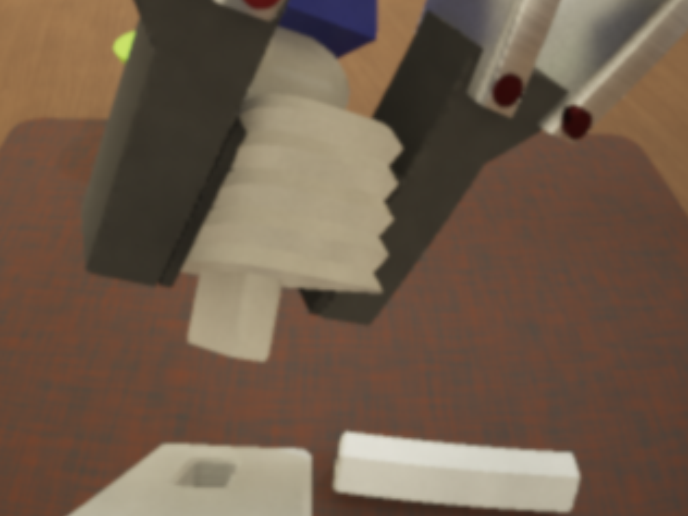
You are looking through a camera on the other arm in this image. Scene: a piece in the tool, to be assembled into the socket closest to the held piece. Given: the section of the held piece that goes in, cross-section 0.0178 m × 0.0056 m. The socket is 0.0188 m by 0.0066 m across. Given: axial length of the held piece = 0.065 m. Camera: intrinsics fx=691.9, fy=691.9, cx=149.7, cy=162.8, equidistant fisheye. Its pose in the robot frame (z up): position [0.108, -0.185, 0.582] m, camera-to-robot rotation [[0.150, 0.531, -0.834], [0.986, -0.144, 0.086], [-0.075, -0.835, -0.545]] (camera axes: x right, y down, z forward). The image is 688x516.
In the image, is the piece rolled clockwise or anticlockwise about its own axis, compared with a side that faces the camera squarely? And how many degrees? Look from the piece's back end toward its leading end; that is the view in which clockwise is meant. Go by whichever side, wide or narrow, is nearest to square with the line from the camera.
Anticlockwise, 24°

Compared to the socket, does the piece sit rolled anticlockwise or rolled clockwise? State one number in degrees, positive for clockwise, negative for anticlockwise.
-31

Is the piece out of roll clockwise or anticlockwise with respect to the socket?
Anticlockwise

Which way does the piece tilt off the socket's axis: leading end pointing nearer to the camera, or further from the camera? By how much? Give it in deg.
Further, 1°

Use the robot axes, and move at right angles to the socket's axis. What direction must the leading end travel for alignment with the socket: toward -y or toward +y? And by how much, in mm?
-y, 1.8 mm

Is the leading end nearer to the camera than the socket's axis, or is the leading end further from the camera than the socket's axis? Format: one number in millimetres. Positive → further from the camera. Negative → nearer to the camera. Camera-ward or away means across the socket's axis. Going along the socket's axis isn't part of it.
1.0

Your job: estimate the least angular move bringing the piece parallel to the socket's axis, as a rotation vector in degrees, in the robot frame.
[6, -2, 7]

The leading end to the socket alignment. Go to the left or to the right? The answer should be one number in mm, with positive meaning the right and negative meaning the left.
-1.7

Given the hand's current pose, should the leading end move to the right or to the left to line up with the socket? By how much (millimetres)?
Left, 1.7 mm

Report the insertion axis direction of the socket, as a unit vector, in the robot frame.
[0.70, -0.19, -0.69]
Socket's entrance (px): (207,470)
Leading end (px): (224,351)
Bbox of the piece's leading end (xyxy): [185, 341, 268, 362]
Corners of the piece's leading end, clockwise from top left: (185,341), (218,347), (268,362), (231,356)
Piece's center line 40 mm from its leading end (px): (272,79)
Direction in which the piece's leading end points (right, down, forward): [-0.19, 0.96, -0.19]
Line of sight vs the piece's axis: 87°
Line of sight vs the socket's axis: 78°
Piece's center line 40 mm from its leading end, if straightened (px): (228,77)
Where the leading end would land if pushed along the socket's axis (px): (219,469)
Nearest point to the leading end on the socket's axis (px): (212,351)
